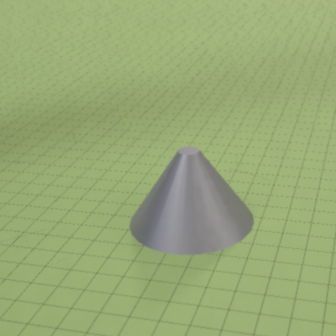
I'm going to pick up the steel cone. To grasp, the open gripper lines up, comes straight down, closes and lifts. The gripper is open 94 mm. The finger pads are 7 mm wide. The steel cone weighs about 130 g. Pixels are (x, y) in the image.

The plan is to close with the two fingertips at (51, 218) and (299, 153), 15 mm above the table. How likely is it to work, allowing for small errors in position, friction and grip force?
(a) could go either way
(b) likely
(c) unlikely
a
